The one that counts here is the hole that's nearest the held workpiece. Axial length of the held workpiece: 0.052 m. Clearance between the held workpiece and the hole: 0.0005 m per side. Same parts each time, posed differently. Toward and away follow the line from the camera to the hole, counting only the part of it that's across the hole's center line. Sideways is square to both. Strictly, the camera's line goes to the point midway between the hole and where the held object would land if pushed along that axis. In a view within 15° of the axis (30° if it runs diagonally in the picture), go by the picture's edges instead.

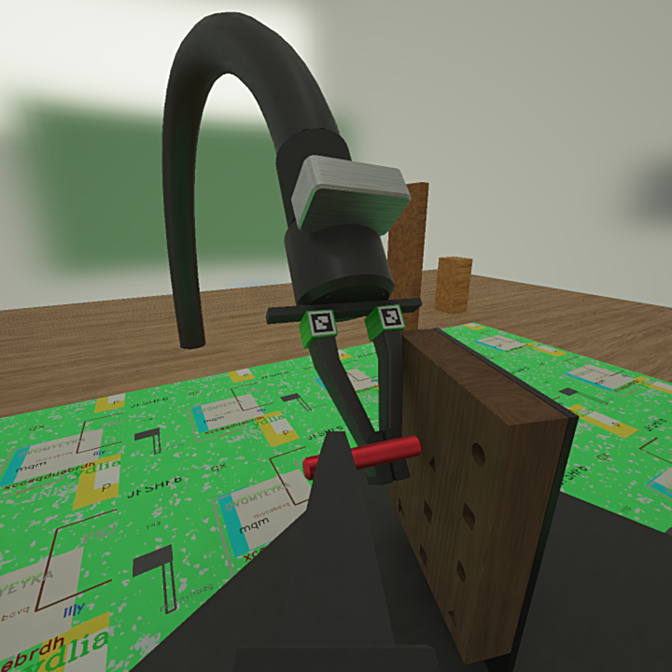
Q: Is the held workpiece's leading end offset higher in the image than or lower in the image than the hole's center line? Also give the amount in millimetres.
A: Higher, 7.4 mm
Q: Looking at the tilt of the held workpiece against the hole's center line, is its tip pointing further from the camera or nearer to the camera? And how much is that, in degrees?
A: Further, 5.2 degrees
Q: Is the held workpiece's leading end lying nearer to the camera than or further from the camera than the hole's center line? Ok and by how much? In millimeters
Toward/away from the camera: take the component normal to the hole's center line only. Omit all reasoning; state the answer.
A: Further, 3.8 mm
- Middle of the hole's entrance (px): [478, 454]

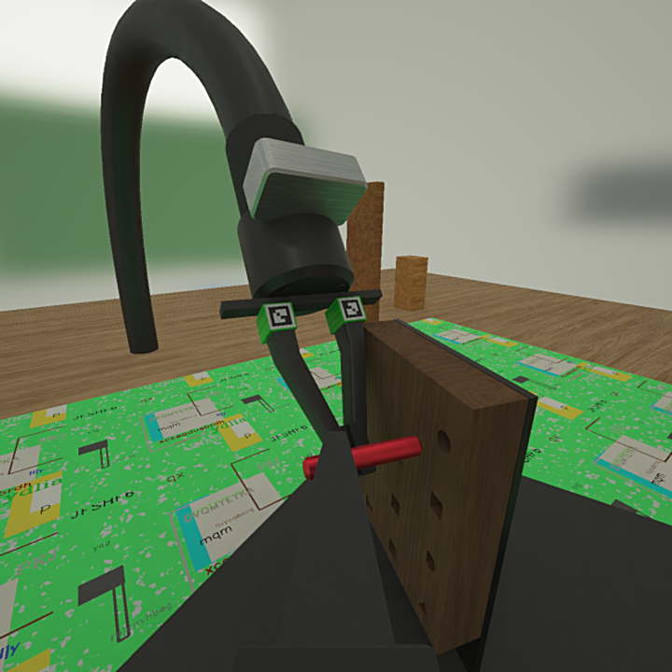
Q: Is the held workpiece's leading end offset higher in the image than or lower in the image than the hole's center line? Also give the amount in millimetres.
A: Higher, 1.0 mm
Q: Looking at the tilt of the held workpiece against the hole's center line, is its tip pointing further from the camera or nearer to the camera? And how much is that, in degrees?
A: 0.0 degrees
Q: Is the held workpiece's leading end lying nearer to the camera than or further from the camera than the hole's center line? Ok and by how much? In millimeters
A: Further, 6.2 mm
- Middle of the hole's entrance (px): [443, 441]

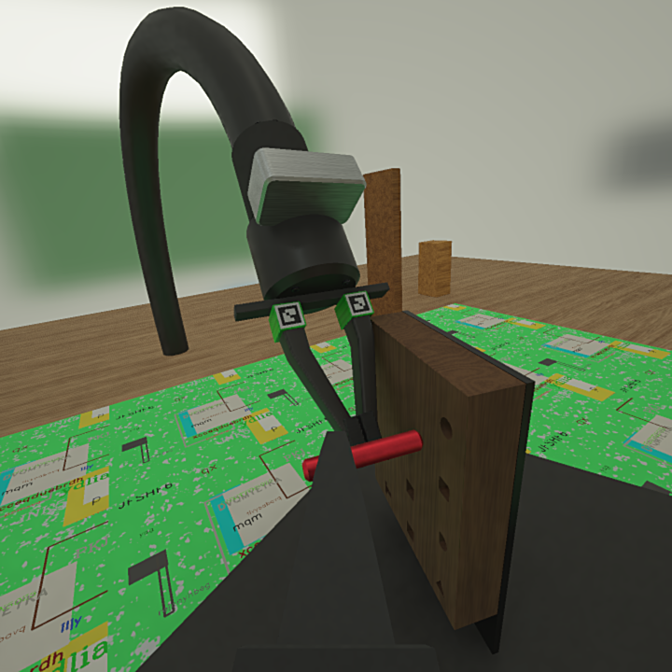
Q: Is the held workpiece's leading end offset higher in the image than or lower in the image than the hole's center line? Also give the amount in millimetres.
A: Lower, 1.9 mm
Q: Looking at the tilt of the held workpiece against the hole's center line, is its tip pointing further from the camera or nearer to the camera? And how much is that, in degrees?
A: Further, 0.5 degrees
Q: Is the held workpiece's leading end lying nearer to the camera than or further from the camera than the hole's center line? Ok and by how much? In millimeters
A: Nearer, 1.9 mm
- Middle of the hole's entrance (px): [446, 428]

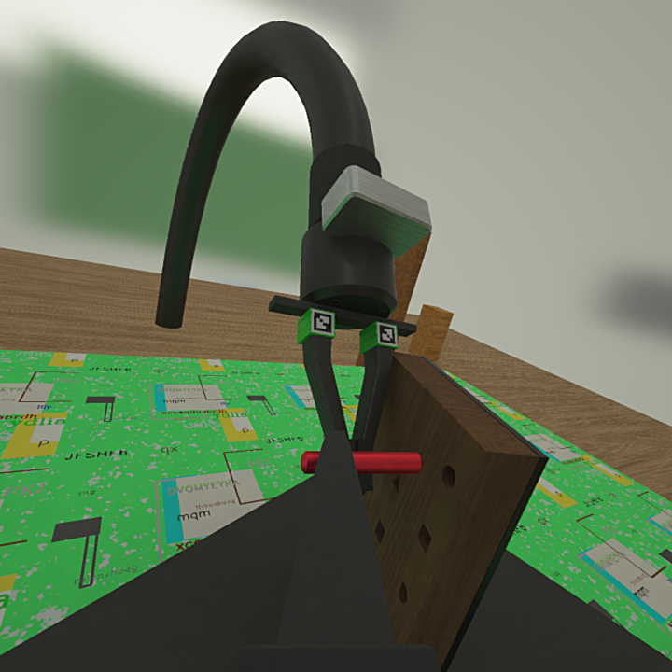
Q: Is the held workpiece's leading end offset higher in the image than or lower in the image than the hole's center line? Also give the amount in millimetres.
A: Higher, 4.8 mm
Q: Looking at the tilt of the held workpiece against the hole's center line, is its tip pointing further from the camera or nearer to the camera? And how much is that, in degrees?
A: Nearer, 3.3 degrees
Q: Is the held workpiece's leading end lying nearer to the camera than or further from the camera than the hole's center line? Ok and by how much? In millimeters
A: Nearer, 3.2 mm
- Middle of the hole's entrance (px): [448, 477]

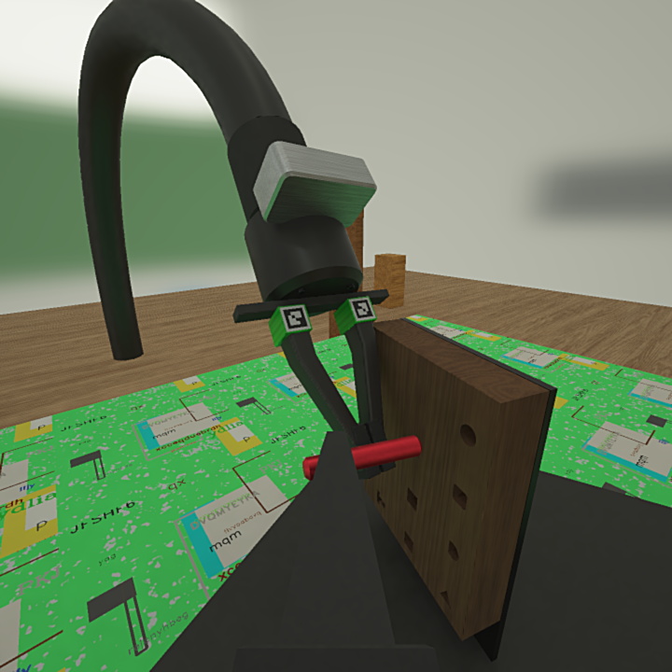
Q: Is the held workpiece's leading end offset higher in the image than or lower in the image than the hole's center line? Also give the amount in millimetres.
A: Higher, 1.8 mm
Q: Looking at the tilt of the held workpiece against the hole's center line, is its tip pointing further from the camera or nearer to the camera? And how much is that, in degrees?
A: Nearer, 2.4 degrees
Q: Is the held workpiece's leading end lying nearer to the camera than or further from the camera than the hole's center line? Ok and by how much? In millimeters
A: Further, 5.2 mm
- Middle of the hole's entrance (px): [467, 435]

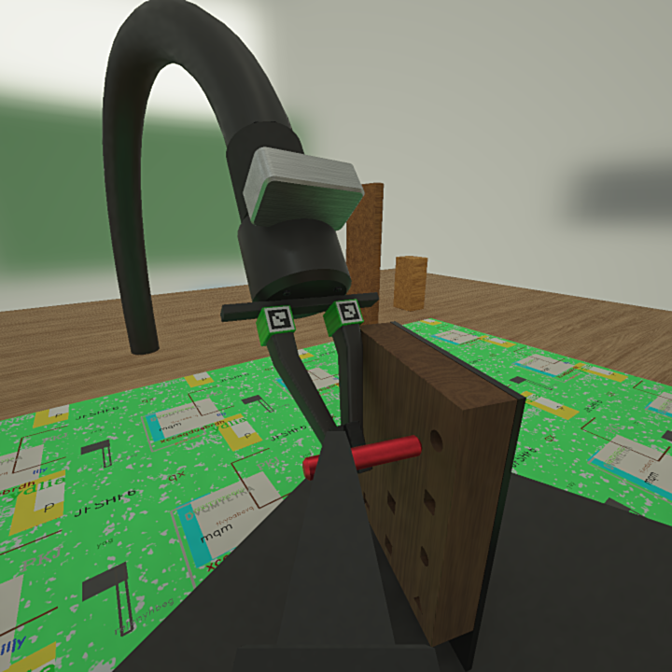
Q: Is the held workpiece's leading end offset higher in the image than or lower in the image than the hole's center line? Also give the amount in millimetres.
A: 0.0 mm
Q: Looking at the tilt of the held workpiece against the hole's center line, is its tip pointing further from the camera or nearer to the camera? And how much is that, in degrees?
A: 0.0 degrees
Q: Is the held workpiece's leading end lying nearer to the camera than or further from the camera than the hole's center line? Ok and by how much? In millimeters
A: 0.0 mm
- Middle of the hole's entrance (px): [436, 441]
